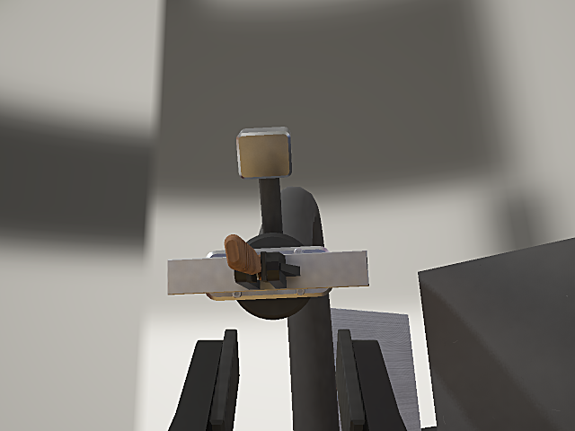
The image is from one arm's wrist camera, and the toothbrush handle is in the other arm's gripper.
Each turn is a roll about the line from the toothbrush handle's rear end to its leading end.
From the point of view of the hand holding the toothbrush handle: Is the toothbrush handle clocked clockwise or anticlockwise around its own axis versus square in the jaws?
clockwise
